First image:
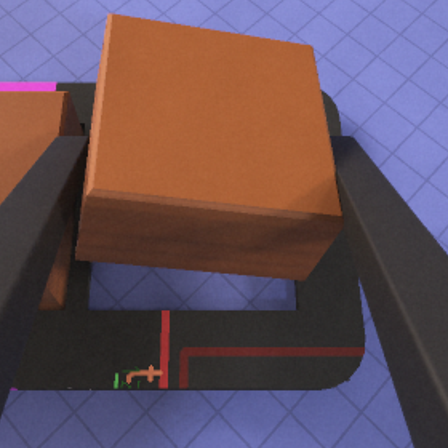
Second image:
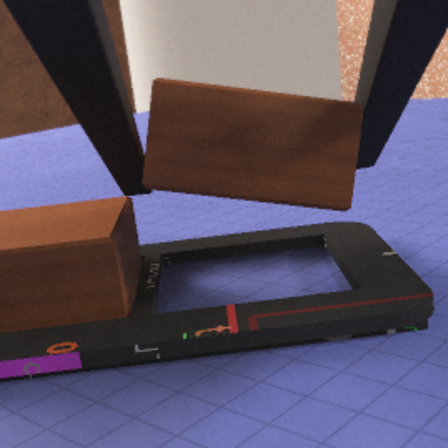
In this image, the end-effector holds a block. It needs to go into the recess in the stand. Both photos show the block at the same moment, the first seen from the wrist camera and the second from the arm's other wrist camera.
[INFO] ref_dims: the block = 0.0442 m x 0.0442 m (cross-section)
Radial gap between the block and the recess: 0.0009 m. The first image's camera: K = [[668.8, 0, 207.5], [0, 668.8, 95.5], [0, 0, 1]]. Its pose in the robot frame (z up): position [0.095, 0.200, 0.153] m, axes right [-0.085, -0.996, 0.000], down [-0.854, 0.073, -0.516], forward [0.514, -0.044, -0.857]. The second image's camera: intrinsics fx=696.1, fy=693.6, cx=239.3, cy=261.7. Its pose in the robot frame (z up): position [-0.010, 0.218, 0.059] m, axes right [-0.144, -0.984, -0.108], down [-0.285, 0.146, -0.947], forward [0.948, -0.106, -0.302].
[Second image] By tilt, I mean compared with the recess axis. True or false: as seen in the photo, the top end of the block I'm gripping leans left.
False

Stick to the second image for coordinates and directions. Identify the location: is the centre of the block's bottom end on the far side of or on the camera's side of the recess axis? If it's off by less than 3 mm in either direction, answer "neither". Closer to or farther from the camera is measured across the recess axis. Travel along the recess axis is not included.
neither

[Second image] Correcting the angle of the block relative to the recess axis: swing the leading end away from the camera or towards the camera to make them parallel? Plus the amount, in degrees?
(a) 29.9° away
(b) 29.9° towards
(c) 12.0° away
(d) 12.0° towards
c
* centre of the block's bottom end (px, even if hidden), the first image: (191, 177)
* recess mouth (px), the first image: (193, 209)
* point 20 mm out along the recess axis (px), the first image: (191, 174)
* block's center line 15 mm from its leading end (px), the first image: (207, 133)
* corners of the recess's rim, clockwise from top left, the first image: (102, 123), (285, 123), (298, 310), (85, 310)
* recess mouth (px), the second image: (248, 269)
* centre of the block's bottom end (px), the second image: (240, 199)
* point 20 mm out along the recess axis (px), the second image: (239, 190)
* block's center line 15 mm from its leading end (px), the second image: (247, 136)
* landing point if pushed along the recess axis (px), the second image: (248, 268)
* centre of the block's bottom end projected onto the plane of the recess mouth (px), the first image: (193, 208)

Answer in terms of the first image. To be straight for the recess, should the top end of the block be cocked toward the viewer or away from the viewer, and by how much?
Toward the viewer, 10.7°

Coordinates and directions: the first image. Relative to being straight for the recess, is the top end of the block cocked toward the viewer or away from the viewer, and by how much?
Away from the viewer, 10.7°

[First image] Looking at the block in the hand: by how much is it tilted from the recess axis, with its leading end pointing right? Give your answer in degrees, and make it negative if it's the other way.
-13.9

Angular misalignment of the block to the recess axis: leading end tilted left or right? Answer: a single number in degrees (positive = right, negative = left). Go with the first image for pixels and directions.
-13.9

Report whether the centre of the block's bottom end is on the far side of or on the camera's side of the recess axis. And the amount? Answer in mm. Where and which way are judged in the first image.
0.3 mm to the far side
